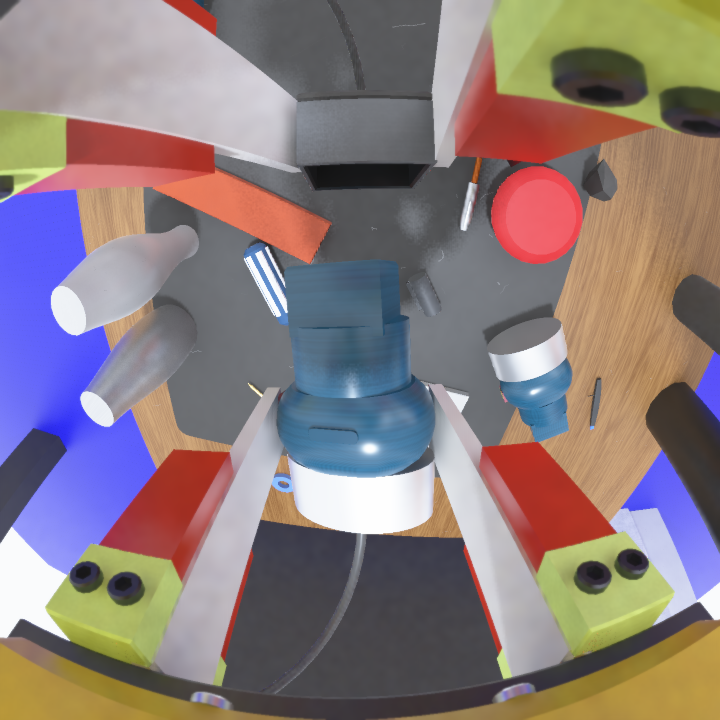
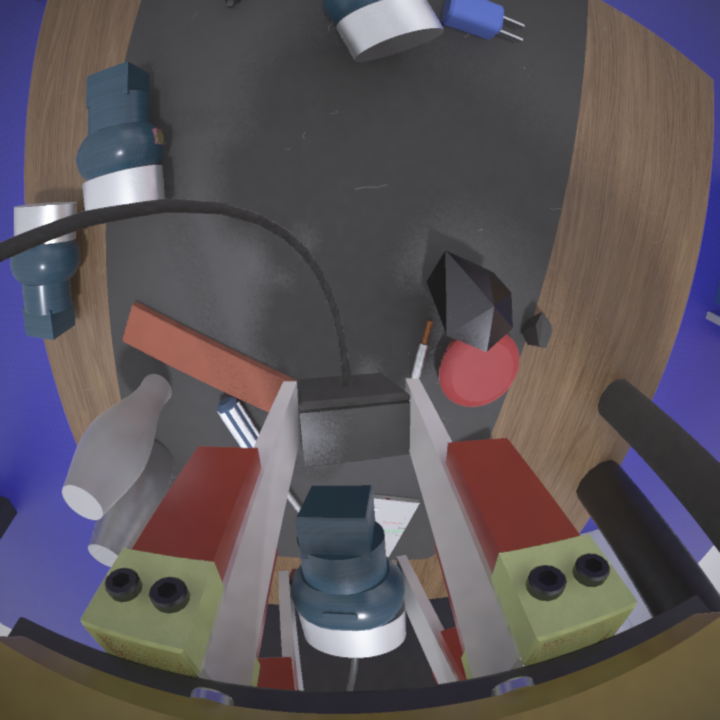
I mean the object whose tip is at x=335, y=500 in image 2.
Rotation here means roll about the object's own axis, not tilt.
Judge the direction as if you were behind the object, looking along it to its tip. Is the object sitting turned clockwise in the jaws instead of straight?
no
